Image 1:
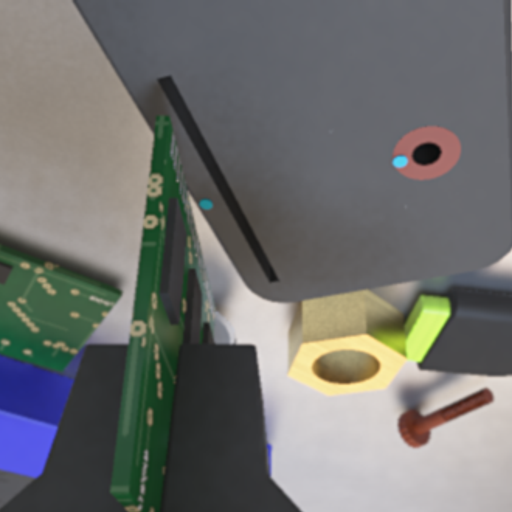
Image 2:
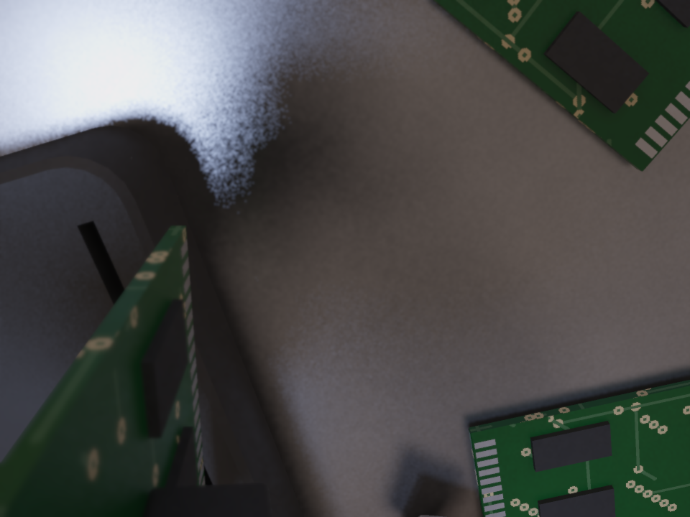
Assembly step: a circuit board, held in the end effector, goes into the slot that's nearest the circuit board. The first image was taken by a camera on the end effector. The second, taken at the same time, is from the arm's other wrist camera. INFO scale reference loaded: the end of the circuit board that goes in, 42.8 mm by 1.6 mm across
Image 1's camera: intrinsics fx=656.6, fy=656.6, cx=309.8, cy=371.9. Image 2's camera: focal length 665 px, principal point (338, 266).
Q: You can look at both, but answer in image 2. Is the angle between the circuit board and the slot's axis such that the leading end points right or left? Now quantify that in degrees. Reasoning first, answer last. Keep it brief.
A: Leading end at (192, 401)
10 mm back along its center line: (177, 450)
If it were straight, that would be at (179, 454)
The difference has a component of 3.5 px left
At about 9.76 px/mm, that's 3.5 / 9.76 = 0.4 mm
Its tail end leans asin(0.4 / 10) = 2° that way, so its leading end points right
Answer: right, 2 degrees
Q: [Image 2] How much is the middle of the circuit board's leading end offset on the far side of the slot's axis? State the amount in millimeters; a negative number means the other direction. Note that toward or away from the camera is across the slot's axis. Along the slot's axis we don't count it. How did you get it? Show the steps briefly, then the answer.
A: Image 2: leading end at (192, 401), slot at (156, 379)
Image 1: leading end at (191, 229), slot at (229, 197)
Let g be the gap along the axis, d the offset away from image 2's camera, and s the offset to the right in image 2
s ≈ 4.8 mm
In image 2 it looks 1.3 mm out along the axis: 0.54 g + 0.84 d - 0.04 s = 1.3
In image 1 it looks 5.2 mm out along the axis: 0.71 g - 0.7 d - 0.11 s = 5.2
Solving: g = 6.0 mm, d = -2.1 mm
Answer: -2.1
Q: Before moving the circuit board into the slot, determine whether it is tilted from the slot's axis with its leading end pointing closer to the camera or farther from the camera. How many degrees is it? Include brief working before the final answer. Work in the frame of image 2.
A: If it were straight, the circuit board would be seen about 34° from end-on
It's seen about 31° from end-on
Its tail end leans 34 - 31 = 3° closer to the camera, so its leading end points farther from the camera
Answer: farther, 3 degrees
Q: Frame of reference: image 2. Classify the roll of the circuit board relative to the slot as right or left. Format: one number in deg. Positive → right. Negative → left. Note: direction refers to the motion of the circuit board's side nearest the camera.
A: 16
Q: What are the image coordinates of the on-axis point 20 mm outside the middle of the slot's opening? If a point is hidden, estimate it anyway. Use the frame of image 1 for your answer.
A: (220, 303)
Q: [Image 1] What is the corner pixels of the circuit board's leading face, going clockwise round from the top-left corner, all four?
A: (156, 115), (170, 115), (215, 306), (206, 306)
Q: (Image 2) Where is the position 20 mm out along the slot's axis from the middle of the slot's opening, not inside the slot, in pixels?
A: (119, 486)
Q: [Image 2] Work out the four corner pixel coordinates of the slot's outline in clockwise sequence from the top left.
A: (76, 225), (93, 220), (222, 505), (208, 509)
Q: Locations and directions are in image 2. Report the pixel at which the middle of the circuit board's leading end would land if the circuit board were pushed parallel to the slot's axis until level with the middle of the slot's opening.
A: (198, 374)
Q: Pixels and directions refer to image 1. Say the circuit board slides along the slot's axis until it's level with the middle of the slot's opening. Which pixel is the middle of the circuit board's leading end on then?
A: (195, 200)
